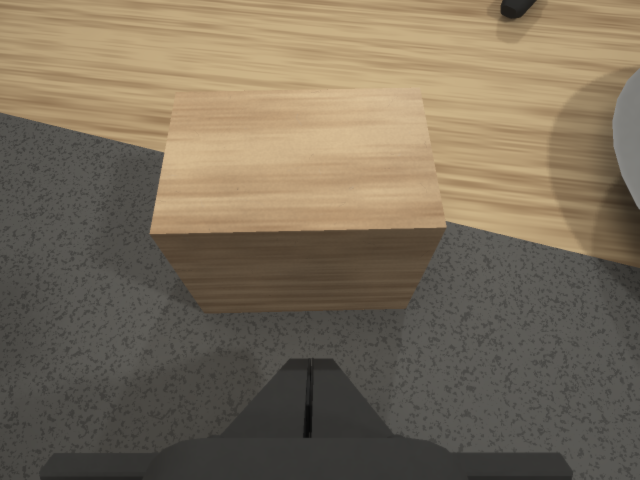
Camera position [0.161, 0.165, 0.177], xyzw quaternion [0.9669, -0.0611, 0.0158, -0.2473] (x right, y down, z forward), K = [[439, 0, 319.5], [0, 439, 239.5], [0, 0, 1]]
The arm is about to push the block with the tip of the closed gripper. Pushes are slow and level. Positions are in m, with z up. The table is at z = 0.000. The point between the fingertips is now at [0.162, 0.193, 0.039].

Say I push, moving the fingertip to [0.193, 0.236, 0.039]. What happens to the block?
It slides, and turns counterclockwise by about 15° (seen from above).
